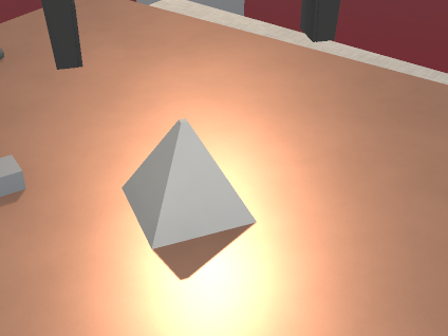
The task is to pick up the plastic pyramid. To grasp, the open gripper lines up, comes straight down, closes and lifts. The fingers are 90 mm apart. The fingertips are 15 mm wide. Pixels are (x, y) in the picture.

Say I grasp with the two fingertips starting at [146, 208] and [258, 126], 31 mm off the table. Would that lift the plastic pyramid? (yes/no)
no
